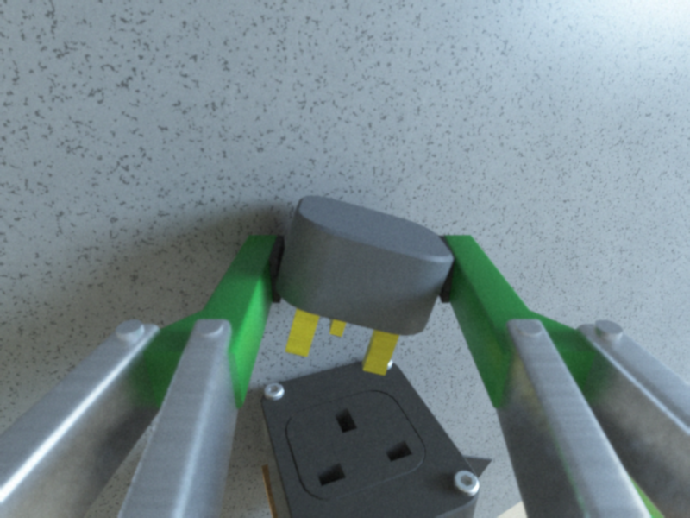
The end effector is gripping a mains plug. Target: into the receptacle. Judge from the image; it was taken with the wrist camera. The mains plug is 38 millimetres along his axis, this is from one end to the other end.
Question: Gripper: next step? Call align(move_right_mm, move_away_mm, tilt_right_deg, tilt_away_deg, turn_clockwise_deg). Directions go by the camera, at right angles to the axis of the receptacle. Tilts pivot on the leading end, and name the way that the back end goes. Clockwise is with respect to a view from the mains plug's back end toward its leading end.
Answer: align(5.6, -6.6, -16, -7, -21)

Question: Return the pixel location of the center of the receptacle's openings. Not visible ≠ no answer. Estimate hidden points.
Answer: (353, 437)

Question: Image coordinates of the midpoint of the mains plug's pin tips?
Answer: (335, 342)

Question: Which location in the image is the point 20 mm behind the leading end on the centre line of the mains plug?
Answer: (354, 283)

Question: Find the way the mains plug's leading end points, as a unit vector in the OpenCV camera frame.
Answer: [-0.28, 0.90, 0.33]

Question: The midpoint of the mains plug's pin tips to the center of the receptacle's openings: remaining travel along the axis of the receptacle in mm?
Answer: 32.8 mm

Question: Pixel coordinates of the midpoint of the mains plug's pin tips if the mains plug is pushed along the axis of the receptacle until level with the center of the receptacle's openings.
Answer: (336, 421)

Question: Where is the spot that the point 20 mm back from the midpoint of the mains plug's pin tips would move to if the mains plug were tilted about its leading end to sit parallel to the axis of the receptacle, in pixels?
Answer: (334, 284)
